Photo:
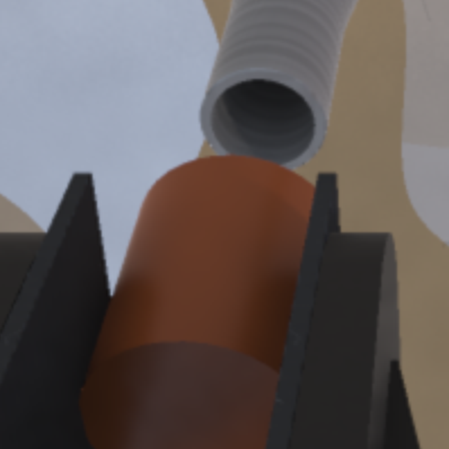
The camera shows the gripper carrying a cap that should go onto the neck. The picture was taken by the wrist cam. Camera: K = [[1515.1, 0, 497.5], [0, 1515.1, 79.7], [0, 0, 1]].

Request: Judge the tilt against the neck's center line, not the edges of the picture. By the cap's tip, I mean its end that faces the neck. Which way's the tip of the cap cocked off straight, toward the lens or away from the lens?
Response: Toward
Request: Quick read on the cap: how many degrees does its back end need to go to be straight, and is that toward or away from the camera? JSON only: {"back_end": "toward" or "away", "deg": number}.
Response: {"back_end": "toward", "deg": 5}
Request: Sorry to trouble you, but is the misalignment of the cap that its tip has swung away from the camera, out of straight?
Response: No
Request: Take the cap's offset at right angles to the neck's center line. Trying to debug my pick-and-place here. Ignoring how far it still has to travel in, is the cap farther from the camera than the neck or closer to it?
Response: Closer
